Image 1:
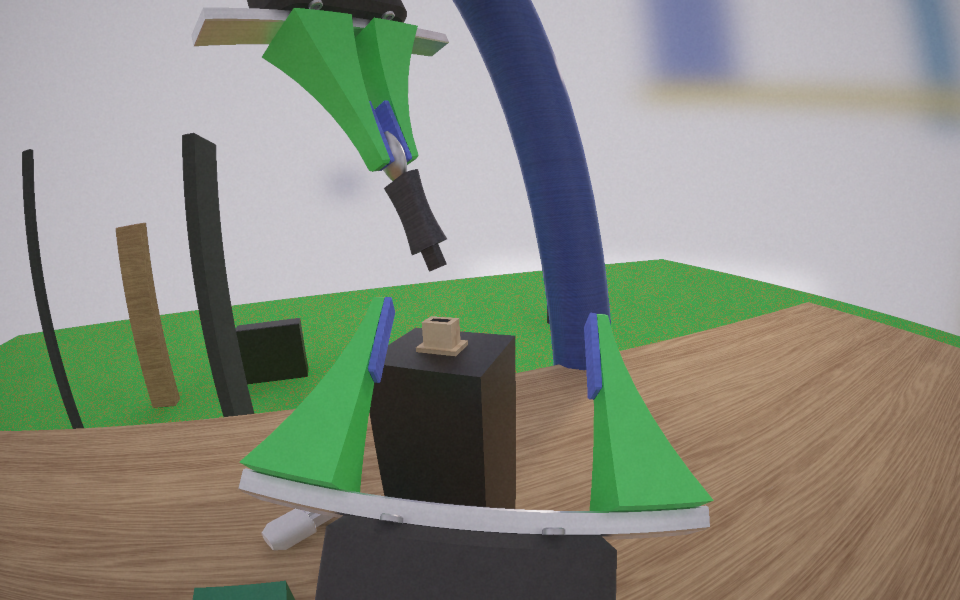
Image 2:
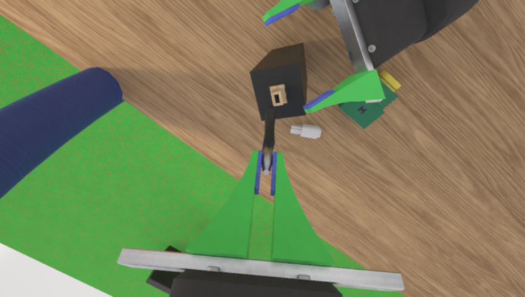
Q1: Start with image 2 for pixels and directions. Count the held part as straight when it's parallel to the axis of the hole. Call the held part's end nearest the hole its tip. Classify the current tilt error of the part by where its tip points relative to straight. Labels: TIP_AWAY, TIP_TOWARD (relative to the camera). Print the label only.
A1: TIP_TOWARD
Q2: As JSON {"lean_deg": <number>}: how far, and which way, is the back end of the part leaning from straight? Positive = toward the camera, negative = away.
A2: {"lean_deg": -19}
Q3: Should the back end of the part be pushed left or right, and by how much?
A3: Left, 12°
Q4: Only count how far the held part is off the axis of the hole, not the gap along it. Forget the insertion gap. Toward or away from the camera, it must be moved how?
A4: Toward the camera
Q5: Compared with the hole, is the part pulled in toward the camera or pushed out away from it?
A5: Pushed out
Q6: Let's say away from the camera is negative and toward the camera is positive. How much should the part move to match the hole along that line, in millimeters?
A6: +1.7 mm
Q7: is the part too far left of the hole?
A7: yes
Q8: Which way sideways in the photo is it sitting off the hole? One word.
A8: left
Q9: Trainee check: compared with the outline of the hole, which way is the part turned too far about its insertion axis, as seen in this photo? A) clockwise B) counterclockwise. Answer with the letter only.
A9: A
